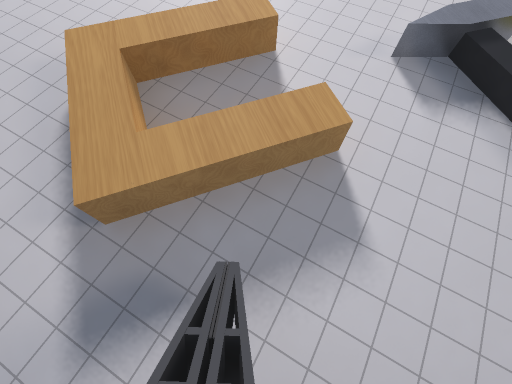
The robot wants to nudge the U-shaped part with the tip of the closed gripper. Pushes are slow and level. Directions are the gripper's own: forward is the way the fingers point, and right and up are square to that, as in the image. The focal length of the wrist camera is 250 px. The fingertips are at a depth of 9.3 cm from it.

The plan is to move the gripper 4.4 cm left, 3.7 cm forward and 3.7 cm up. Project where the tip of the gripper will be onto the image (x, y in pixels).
[143, 158]

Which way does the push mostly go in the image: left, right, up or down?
up

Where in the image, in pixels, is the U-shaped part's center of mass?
[180, 92]

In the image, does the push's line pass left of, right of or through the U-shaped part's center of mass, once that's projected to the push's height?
Left of it

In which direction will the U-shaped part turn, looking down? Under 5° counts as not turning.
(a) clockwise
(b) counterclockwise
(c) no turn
a
